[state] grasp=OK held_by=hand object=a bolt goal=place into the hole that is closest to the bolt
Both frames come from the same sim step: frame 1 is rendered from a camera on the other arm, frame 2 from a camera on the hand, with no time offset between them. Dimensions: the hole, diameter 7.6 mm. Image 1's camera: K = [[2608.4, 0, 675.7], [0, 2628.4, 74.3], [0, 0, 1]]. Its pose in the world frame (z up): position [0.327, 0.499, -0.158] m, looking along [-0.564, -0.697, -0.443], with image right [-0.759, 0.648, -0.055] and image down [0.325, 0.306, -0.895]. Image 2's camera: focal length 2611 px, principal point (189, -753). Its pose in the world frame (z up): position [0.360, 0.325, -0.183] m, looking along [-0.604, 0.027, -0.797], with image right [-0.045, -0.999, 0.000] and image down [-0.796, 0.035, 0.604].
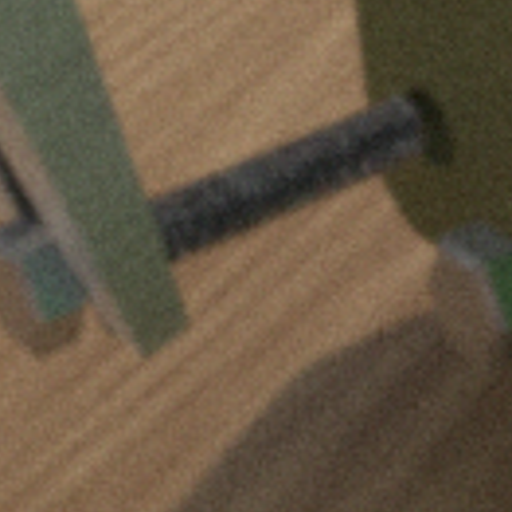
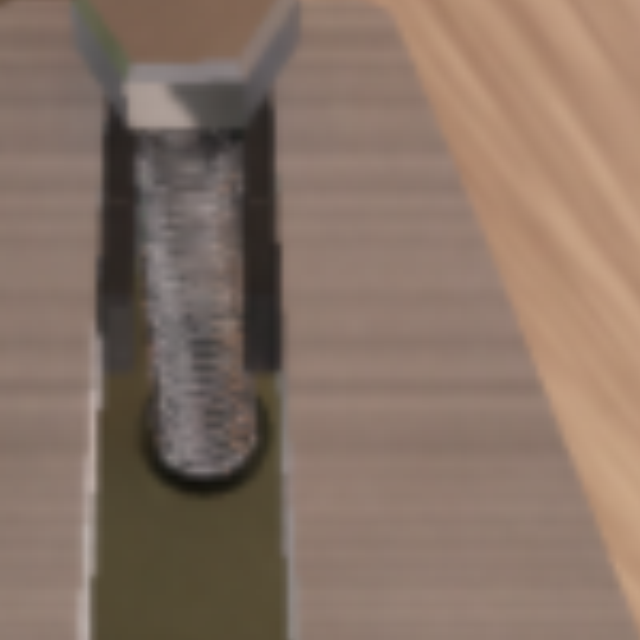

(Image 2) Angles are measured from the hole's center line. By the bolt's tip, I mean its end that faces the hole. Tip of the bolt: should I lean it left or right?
Left.
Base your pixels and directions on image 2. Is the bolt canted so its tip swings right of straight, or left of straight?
Right
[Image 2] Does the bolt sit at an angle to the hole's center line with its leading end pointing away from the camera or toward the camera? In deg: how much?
toward, 1 degree
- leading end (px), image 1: (407, 126)
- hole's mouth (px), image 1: (428, 128)
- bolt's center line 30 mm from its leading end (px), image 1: (95, 260)
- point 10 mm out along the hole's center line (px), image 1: (328, 166)
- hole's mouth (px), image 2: (203, 431)
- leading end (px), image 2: (204, 426)
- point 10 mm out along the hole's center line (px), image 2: (204, 334)
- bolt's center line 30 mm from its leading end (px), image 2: (189, 91)
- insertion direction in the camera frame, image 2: [0.00, 0.80, 0.60]
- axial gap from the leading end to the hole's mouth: 2.0 mm
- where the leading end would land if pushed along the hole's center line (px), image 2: (204, 445)
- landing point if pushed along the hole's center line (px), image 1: (427, 119)
